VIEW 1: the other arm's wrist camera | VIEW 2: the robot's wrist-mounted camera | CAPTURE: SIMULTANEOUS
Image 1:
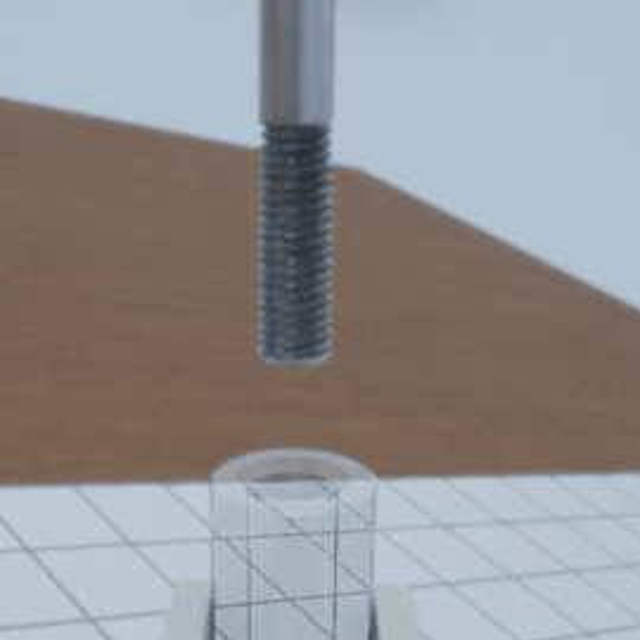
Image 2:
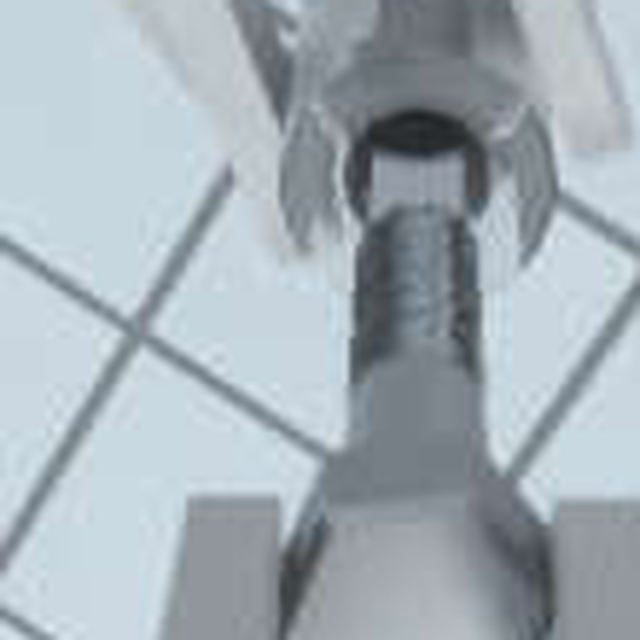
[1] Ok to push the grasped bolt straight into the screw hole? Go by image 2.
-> Yes. It's lined up and straight, so push it straight in.
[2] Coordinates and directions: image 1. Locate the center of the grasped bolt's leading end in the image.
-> (294, 355)
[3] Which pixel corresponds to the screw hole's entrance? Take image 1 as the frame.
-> (293, 477)
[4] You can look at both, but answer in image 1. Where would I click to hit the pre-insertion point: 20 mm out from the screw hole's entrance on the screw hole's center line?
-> (295, 241)
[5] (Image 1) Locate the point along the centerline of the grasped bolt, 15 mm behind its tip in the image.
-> (295, 170)
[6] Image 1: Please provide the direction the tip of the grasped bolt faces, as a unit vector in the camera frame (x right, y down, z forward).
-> [0.00, 0.96, 0.28]
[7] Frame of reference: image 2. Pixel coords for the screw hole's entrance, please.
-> (418, 186)
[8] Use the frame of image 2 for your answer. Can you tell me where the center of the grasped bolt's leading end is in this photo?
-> (417, 259)
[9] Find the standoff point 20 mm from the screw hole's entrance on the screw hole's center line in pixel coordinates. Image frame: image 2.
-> (417, 332)
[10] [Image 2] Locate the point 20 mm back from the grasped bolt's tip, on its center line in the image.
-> (416, 427)
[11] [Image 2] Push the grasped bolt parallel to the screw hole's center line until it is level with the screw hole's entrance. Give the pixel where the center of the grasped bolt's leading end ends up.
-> (418, 186)
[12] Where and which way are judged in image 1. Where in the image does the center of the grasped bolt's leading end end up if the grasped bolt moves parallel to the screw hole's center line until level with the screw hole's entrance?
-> (293, 477)
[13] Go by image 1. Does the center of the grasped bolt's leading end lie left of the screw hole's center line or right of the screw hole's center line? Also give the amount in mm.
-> 0.0 mm
